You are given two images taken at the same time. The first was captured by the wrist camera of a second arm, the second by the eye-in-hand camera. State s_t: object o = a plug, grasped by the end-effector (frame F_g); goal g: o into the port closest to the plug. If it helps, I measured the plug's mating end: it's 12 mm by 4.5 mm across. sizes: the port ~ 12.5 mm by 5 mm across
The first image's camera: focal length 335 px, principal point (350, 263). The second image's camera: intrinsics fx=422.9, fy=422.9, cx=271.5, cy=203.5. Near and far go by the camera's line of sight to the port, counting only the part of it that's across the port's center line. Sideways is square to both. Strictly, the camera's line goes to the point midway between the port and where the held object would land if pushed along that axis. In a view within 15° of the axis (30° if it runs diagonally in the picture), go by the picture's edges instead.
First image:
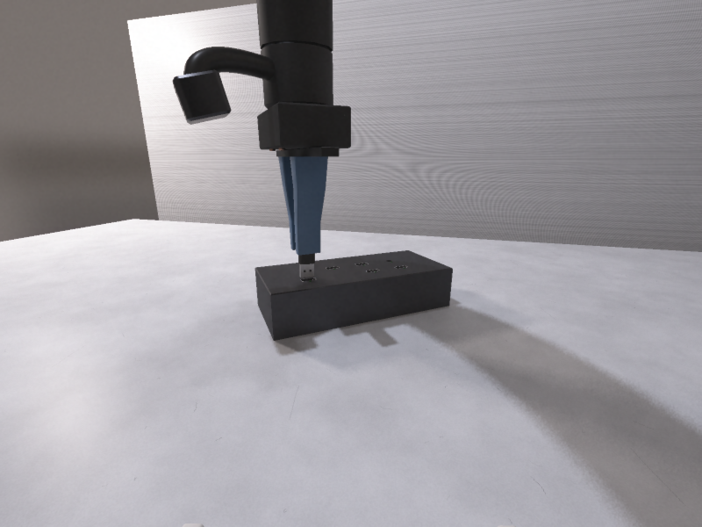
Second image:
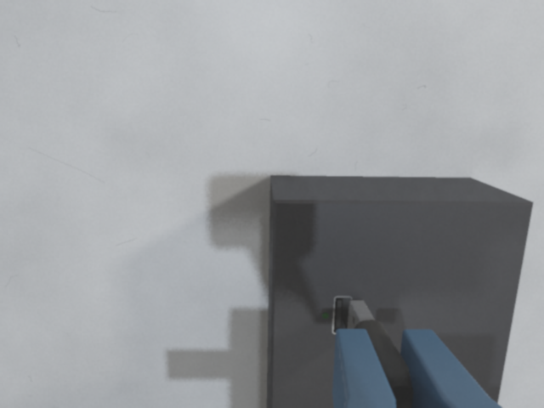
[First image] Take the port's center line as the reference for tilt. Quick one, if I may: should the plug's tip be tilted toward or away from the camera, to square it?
Away
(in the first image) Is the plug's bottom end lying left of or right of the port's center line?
left
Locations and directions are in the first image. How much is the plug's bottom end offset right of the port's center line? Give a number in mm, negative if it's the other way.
-1.3
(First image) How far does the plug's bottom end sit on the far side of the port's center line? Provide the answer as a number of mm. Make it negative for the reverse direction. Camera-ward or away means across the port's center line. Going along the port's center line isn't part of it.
3.5
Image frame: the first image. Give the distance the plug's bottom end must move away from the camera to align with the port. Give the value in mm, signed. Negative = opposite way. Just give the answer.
-3.5
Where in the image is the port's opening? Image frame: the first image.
(308, 279)
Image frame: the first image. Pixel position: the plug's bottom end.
(306, 276)
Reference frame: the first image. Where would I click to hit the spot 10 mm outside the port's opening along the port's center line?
(308, 268)
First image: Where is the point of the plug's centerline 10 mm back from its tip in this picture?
(306, 265)
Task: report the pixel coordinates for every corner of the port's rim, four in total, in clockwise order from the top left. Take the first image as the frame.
(300, 279), (314, 277), (316, 279), (302, 281)
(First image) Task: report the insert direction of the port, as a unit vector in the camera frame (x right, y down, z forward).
[0.00, 0.96, 0.28]
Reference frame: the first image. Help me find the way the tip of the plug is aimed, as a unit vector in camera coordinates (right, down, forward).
[-0.02, 0.98, 0.20]
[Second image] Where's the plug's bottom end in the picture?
(354, 317)
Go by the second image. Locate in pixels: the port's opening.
(342, 315)
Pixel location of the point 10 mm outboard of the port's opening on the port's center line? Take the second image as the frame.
(348, 332)
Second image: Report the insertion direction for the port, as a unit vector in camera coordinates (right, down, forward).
[-0.03, -0.25, 0.97]
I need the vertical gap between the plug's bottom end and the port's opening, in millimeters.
1.5
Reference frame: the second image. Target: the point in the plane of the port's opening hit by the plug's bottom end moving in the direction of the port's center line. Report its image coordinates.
(353, 314)
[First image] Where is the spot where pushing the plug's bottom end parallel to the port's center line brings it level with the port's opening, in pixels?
(306, 278)
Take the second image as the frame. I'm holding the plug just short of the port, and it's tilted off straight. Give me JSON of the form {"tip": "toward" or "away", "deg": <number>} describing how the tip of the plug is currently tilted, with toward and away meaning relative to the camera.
{"tip": "toward", "deg": 4}
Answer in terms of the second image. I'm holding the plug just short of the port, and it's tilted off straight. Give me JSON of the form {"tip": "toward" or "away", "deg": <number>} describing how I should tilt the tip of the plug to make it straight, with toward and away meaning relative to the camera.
{"tip": "away", "deg": 4}
